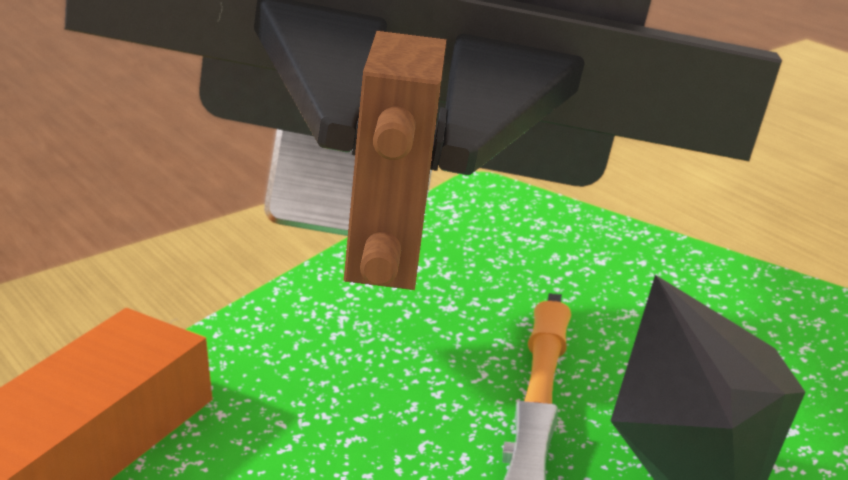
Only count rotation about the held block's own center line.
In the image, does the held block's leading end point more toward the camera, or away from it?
Toward

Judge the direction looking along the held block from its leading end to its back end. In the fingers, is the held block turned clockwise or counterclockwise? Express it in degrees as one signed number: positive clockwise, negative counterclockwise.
-4.0
